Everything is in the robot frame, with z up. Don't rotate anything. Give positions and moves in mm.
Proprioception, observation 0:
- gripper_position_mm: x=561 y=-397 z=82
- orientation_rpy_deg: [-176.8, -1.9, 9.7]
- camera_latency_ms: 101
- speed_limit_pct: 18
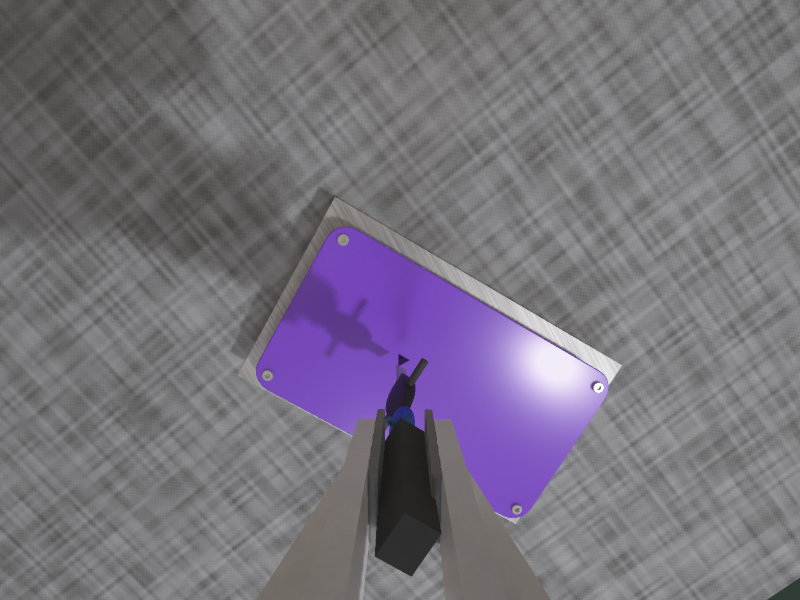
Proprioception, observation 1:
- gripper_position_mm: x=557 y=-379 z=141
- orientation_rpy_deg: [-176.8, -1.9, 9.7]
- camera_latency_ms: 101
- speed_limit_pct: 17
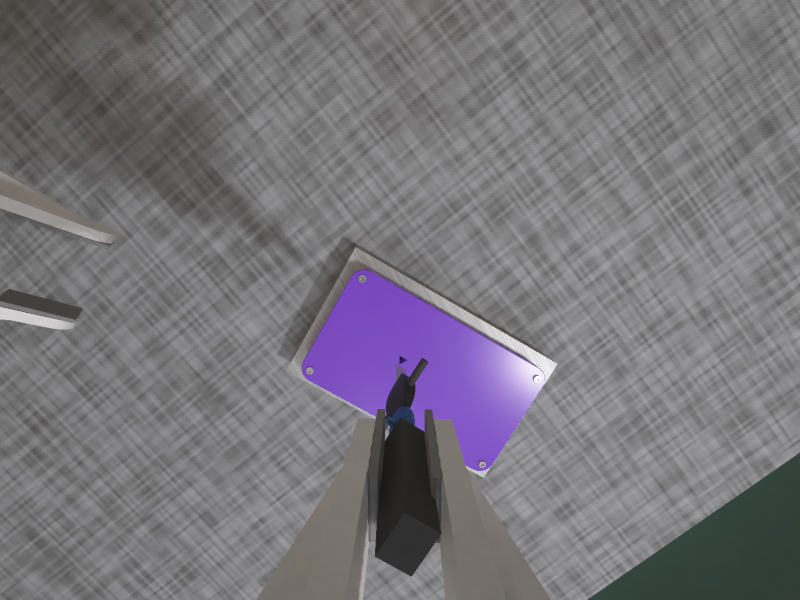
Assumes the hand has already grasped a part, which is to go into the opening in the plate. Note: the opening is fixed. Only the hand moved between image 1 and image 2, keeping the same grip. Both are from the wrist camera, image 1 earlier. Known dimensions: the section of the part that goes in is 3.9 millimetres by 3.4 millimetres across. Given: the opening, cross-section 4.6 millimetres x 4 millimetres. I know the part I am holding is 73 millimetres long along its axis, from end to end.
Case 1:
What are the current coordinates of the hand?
x=557 y=-379 z=141

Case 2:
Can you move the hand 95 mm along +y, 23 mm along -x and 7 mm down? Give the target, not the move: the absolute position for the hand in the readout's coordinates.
x=534 y=-284 z=134
